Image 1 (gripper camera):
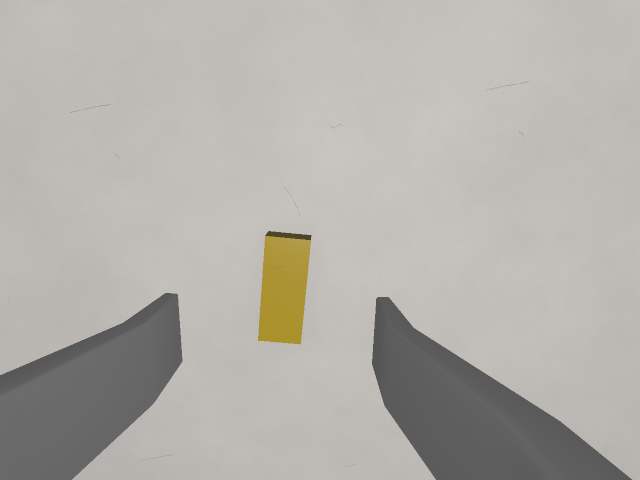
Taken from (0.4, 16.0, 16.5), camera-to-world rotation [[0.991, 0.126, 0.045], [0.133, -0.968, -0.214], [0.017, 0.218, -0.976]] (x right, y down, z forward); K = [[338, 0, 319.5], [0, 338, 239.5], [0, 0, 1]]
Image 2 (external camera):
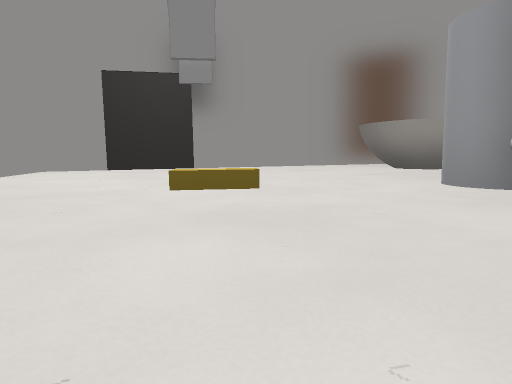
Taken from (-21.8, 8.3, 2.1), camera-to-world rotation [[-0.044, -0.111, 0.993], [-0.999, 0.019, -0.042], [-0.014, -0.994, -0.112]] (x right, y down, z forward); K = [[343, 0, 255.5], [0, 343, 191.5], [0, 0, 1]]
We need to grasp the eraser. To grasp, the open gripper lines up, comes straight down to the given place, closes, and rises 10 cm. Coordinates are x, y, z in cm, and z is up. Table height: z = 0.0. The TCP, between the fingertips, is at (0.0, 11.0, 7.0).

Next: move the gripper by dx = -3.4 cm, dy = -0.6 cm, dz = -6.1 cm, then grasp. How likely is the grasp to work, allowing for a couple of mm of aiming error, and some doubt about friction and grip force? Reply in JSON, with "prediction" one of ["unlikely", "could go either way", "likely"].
{"prediction": "unlikely"}

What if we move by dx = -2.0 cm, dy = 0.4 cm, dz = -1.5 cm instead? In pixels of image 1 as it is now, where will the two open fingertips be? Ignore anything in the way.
(139, 291) and (312, 294)

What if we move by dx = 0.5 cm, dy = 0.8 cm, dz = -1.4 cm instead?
(213, 289) and (386, 292)
